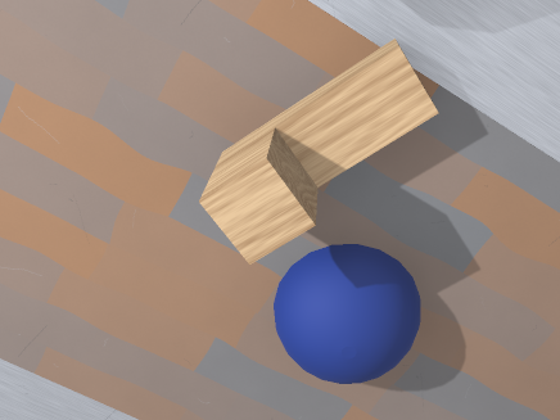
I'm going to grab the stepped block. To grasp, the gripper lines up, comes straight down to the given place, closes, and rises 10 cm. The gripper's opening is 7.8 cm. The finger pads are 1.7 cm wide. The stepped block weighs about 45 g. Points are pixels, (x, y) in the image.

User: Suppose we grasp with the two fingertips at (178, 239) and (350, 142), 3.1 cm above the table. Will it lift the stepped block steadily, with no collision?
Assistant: Yes.
